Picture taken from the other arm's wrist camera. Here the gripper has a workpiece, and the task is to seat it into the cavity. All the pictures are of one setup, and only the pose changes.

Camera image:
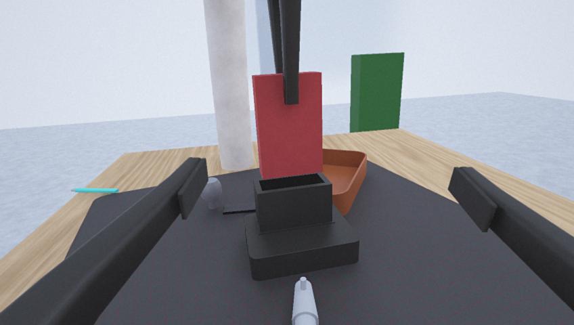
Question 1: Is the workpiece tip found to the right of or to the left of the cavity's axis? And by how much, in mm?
0 mm
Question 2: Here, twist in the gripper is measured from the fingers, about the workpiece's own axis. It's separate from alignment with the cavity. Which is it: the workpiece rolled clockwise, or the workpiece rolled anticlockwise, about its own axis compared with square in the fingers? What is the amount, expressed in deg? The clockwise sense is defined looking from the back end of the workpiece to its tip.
0.0 degrees
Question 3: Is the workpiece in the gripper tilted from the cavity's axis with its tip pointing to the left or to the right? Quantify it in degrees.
0.0 degrees

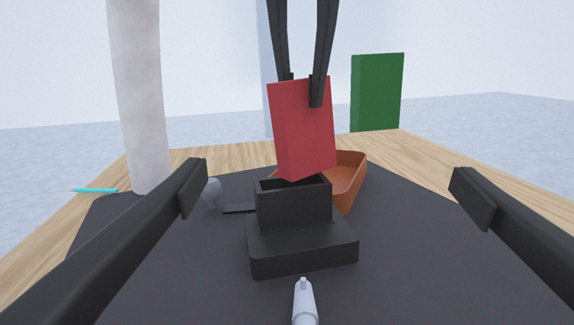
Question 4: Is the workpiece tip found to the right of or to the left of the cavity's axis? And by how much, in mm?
17 mm right
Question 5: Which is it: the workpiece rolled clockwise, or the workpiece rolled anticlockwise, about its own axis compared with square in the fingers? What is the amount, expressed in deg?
14.0 degrees clockwise
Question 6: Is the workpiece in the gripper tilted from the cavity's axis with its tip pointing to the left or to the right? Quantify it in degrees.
4.3 degrees right

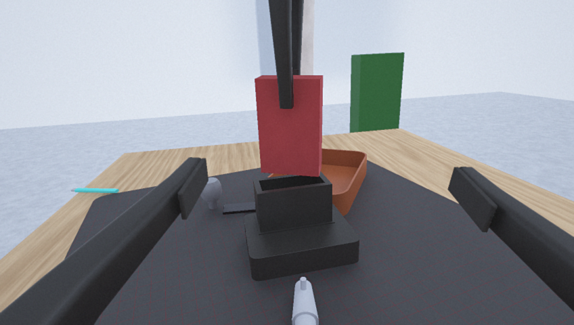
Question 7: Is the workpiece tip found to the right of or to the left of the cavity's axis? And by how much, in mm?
1 mm right
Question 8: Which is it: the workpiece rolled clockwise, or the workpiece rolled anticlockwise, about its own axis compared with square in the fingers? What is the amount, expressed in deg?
0.0 degrees
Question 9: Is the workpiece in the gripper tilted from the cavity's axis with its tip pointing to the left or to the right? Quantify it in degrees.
1.1 degrees left

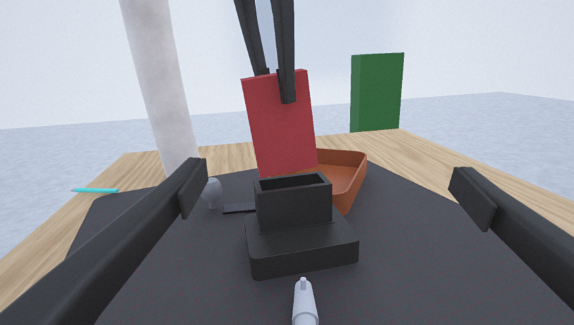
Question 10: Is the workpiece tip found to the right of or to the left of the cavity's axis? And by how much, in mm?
3 mm left
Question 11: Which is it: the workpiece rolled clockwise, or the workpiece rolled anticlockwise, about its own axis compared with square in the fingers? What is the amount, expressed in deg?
24.2 degrees clockwise
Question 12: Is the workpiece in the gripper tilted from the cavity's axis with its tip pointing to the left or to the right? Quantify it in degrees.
5.5 degrees right

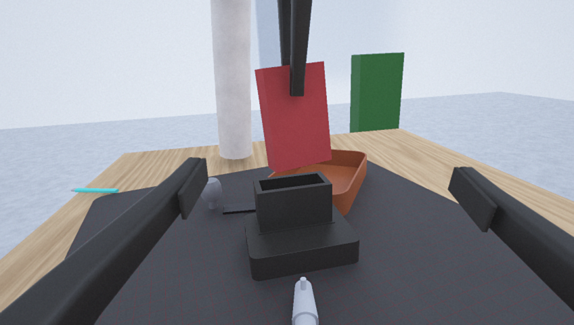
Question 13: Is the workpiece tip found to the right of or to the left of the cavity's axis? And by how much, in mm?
9 mm right
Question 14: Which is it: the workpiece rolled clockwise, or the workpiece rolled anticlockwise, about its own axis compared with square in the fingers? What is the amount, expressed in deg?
11.5 degrees anticlockwise
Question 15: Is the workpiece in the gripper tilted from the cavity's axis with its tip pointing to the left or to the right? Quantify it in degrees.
4.1 degrees right
